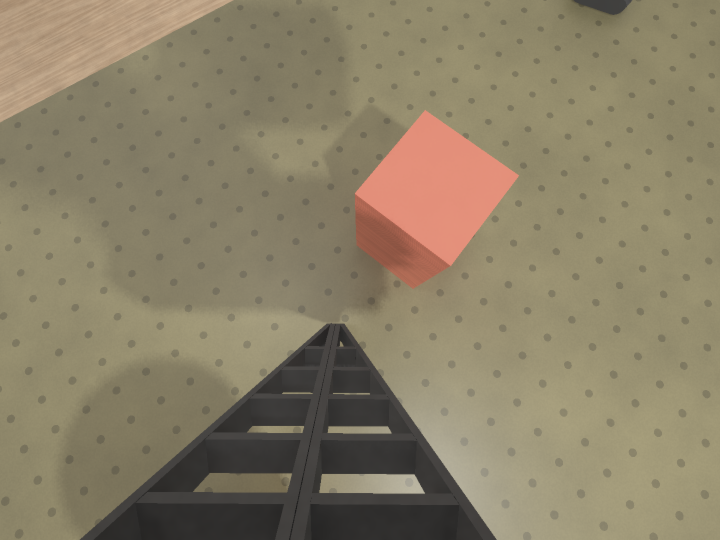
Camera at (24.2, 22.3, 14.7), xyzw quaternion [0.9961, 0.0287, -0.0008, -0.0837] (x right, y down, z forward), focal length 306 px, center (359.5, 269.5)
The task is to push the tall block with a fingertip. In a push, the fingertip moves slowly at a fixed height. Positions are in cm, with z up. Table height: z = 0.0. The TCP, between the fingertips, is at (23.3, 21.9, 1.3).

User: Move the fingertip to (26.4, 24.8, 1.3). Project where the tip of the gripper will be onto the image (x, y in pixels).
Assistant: (410, 268)

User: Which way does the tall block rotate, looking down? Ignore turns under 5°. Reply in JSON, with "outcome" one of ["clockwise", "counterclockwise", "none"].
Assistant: {"outcome": "counterclockwise"}
